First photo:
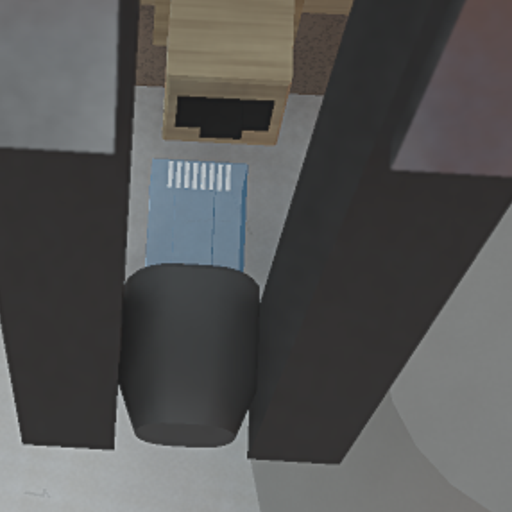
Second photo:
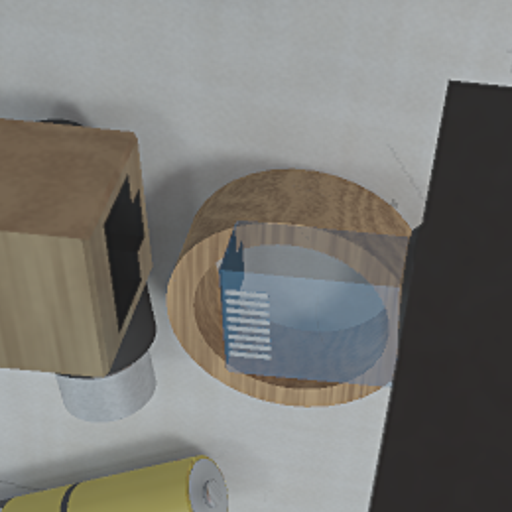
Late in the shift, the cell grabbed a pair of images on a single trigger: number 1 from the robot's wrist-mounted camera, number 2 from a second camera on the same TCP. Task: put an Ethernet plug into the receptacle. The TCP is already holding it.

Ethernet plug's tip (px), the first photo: (197, 173)
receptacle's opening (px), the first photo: (223, 114)
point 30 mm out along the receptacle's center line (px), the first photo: (214, 334)
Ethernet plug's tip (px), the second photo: (230, 296)
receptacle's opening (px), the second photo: (123, 254)
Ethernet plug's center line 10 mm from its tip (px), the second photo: (347, 307)
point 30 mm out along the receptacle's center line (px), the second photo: (477, 289)
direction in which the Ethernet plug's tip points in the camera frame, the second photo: [-0.99, -0.10, -0.04]
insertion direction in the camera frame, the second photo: [-0.99, -0.10, -0.04]
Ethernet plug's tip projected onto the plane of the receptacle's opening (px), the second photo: (124, 286)
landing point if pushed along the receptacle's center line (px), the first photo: (201, 109)

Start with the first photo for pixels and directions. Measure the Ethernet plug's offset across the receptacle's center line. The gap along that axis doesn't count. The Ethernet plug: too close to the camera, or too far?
Too close

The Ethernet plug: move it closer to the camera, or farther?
Farther

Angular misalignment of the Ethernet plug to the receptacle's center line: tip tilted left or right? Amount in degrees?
0 deg

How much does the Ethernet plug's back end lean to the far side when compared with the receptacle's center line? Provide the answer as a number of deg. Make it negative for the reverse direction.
0
